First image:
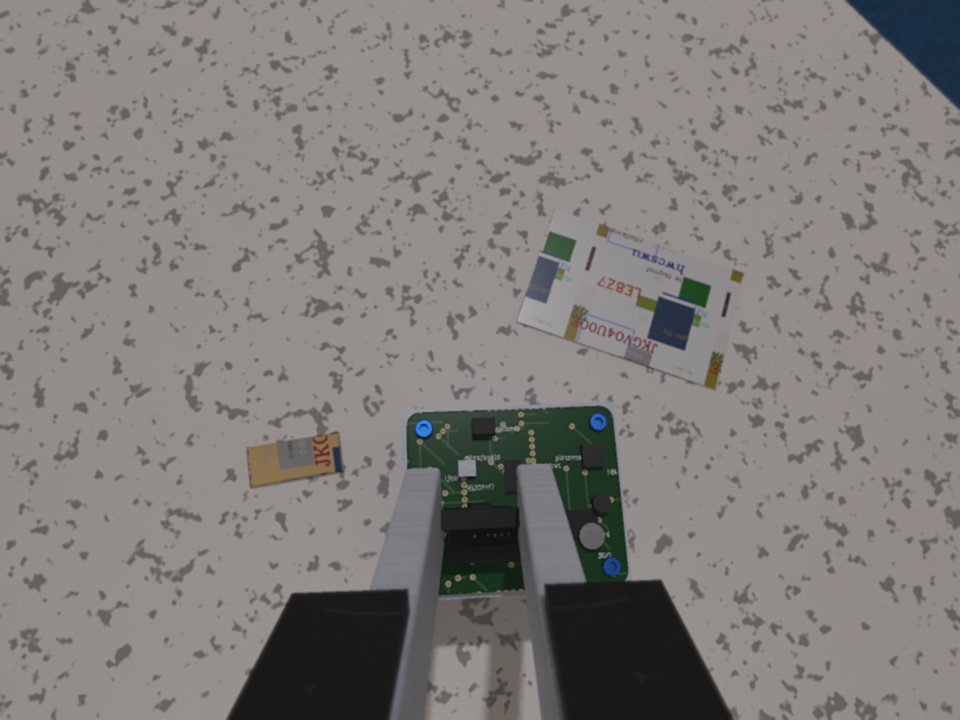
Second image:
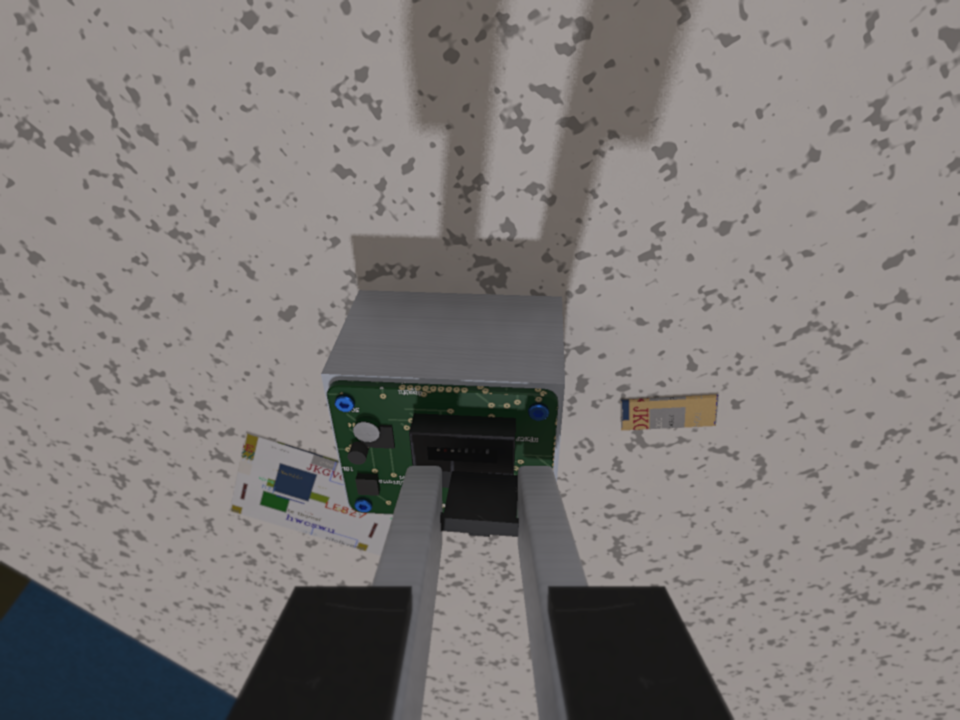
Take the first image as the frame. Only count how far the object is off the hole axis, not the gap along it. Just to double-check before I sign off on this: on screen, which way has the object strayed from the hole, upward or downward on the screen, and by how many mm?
Upward, 5.6 mm

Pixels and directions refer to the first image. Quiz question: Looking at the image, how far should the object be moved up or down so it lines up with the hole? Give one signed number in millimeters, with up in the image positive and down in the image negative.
-5.6 mm

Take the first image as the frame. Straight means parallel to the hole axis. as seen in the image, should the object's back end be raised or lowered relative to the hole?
it should be raised.

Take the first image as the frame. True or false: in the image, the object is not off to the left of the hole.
False
